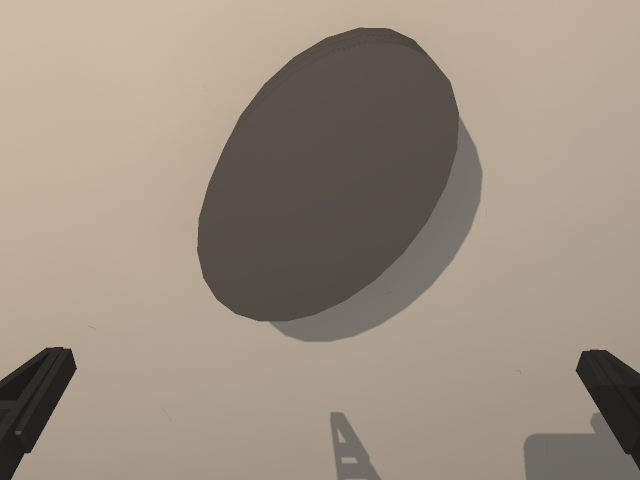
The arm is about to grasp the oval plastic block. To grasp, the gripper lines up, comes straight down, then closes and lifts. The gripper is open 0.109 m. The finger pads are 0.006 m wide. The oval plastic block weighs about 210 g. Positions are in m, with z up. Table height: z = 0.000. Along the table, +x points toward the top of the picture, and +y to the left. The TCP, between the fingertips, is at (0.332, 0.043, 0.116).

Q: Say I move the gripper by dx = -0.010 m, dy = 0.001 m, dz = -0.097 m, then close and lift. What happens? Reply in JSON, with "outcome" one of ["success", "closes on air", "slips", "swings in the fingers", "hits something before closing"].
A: {"outcome": "success"}

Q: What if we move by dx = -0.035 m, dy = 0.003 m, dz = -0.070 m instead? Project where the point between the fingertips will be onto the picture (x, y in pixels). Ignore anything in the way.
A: (313, 298)

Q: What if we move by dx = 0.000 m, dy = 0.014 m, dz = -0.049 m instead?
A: (276, 243)

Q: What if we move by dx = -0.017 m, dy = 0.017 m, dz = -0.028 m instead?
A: (263, 335)

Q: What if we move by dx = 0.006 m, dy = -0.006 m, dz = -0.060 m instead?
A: (343, 208)

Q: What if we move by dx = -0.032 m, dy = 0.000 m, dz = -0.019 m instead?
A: (324, 398)

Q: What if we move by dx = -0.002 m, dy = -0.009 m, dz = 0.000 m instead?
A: (368, 365)
